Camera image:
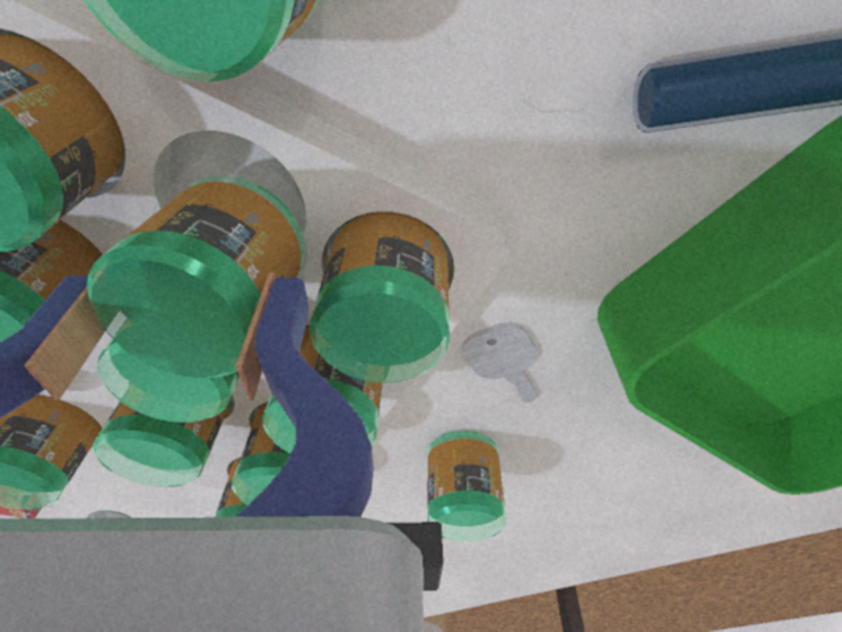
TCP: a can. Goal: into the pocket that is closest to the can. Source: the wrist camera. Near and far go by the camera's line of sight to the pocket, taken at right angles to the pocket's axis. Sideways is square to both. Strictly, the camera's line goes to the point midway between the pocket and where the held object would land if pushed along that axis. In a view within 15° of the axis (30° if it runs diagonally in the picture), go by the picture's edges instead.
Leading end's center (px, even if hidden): [244, 235]
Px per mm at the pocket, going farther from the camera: 2.9
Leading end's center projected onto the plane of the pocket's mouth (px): [246, 231]
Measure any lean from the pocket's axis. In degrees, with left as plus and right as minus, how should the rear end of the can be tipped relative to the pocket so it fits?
-5.5°
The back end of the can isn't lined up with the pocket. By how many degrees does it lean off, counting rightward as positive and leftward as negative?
-5.5°
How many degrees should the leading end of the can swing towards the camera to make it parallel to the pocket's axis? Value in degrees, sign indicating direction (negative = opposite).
0.6
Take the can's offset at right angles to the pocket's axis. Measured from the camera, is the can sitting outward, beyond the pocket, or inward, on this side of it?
Outward
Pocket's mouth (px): [231, 205]
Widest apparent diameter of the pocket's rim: 164 px
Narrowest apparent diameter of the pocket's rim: 120 px
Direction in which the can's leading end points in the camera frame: [0.09, -0.61, 0.79]
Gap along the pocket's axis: 2 mm
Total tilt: 5.5 deg
